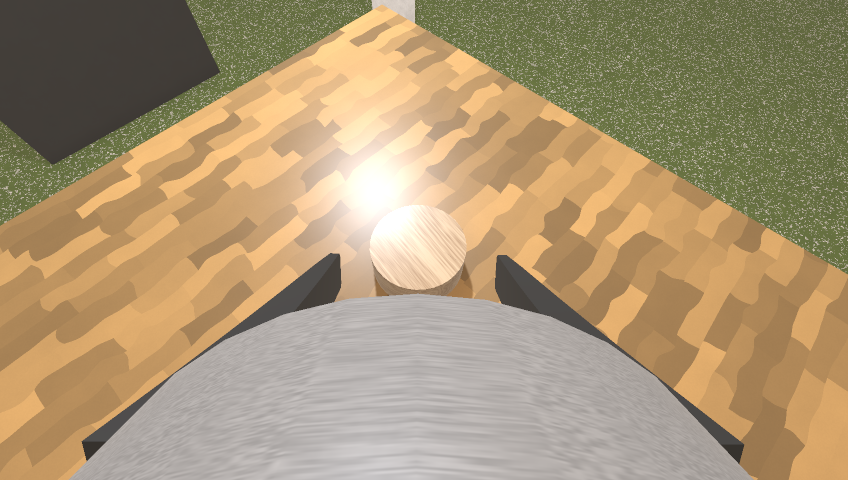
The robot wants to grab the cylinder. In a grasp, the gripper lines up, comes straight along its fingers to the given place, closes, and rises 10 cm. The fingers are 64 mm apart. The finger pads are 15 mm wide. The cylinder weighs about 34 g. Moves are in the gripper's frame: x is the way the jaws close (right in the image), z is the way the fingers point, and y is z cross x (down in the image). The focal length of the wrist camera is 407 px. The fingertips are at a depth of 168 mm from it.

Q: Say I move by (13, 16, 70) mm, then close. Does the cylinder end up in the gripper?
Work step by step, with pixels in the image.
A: Open fingertips: (386, 256) and (495, 257)
Their height above the table: 17 mm
Way in: a finger hits the cylinder at (380, 273).
Answer: No
